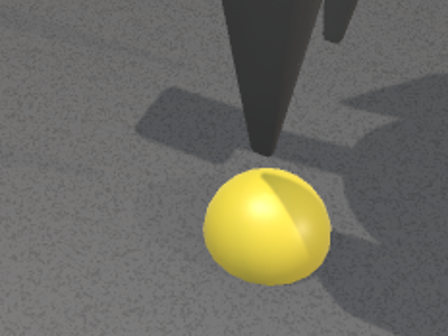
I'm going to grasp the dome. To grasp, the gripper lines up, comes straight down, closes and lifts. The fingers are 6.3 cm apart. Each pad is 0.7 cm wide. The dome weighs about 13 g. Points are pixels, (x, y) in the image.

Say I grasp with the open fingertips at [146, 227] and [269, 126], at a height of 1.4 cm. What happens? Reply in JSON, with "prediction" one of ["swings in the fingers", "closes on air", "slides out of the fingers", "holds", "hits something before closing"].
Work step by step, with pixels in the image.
Way in: clear.
Between the pads: nothing. They close 0.3 cm to the side of it.
Answer: {"prediction": "closes on air"}
